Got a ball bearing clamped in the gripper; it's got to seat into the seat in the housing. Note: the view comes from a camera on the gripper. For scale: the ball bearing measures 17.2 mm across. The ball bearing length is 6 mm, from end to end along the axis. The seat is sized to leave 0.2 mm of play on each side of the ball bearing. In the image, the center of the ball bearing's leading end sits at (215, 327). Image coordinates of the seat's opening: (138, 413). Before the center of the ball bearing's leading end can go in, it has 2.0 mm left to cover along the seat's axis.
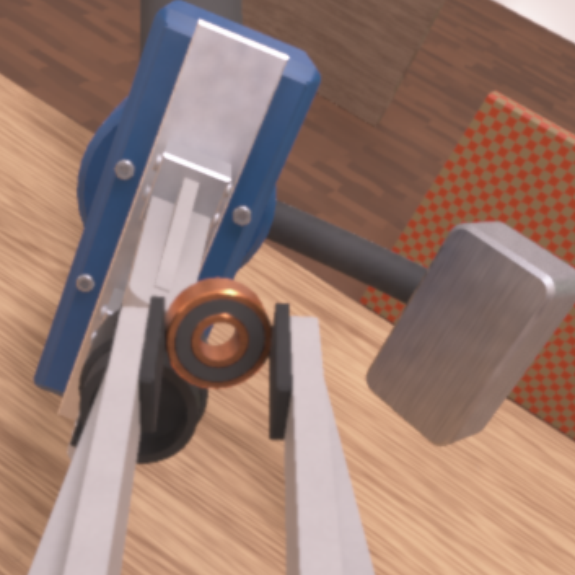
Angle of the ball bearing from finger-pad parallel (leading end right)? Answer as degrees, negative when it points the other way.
-8

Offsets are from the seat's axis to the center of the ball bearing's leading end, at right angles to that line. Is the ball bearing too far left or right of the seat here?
right

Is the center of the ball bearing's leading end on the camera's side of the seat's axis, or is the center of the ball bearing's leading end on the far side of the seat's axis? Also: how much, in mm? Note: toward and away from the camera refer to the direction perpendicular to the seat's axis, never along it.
19.7 mm to the camera's side

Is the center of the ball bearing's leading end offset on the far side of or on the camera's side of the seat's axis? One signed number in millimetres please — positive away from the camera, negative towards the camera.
-19.7

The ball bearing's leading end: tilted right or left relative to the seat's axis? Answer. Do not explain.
left

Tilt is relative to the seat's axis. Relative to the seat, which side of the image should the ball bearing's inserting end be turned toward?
Right
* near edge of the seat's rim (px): (144, 369)
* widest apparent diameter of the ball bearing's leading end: 104 px
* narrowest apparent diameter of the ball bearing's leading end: 94 px
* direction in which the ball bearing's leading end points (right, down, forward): [-0.06, -0.45, 0.89]
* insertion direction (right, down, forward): [0.08, -0.45, 0.89]
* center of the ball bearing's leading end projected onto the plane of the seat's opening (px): (215, 322)
